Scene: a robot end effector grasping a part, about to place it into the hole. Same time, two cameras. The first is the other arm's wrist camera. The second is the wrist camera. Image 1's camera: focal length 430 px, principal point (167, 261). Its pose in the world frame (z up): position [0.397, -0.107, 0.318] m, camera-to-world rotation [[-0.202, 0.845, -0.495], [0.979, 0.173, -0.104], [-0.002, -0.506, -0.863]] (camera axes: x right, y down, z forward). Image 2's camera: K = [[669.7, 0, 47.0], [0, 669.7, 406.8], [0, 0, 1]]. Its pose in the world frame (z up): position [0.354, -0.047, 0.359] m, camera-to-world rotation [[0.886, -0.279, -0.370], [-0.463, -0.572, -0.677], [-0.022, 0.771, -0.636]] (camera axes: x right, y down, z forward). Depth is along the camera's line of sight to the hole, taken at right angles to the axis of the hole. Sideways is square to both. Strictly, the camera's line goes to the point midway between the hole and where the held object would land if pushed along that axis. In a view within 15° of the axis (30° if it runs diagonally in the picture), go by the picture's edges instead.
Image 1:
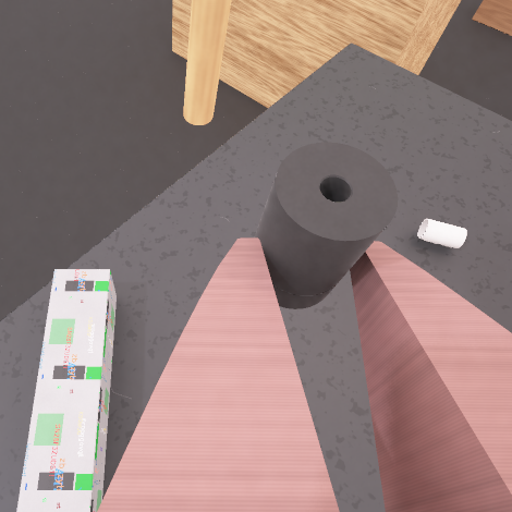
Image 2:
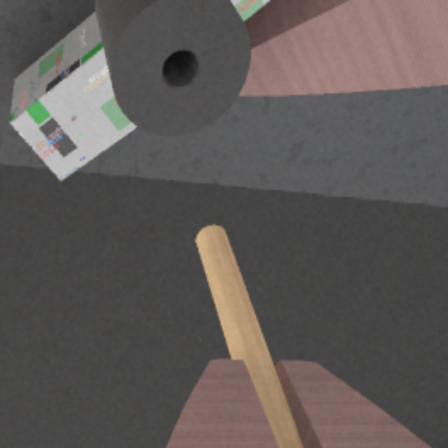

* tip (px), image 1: (198, 114)
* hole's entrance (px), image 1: (335, 188)
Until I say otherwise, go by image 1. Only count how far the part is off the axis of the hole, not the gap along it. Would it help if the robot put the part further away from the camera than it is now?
No
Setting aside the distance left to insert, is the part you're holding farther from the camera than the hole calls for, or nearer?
Farther
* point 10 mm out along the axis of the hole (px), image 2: (193, 102)
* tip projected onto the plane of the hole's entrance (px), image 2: (202, 213)
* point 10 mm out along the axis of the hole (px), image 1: (361, 143)
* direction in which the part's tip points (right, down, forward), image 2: [-0.02, -0.73, 0.69]
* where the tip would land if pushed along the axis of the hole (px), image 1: (195, 145)
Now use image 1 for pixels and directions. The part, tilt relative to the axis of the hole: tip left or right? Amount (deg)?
2° left
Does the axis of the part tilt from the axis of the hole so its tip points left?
yes
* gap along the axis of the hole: 7 mm
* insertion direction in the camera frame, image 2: [-0.03, -0.75, 0.67]
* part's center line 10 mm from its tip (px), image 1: (204, 56)
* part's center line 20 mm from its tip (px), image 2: (238, 321)
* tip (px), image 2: (211, 238)
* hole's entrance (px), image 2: (180, 69)
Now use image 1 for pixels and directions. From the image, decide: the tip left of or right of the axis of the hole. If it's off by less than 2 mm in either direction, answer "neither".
left
